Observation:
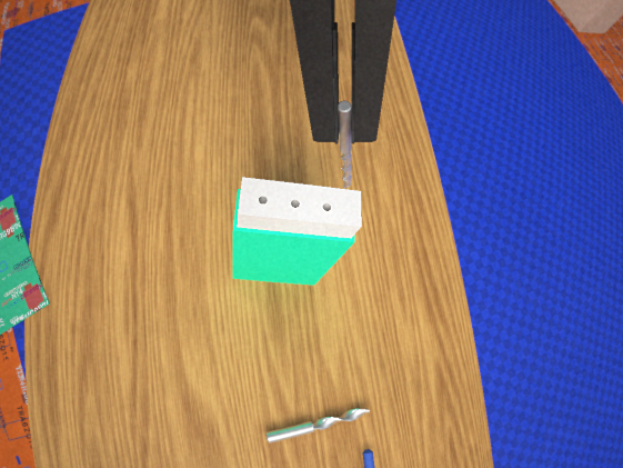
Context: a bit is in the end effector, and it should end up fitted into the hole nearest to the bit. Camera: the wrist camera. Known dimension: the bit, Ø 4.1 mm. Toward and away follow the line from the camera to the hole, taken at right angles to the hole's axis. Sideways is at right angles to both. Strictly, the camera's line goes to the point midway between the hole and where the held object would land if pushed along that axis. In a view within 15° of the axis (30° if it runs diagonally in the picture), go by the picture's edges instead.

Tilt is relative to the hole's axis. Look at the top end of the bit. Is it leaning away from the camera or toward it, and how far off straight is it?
Toward the camera, 12.4 degrees

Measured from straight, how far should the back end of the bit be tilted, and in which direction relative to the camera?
12.4°, away from the camera

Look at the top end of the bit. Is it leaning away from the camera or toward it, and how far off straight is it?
Toward the camera, 12.4 degrees

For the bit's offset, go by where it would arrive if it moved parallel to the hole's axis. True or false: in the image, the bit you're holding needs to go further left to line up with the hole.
True

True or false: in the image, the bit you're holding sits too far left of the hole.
False

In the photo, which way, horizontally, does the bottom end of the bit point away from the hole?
Right

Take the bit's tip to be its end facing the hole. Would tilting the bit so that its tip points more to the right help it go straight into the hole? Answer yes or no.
no
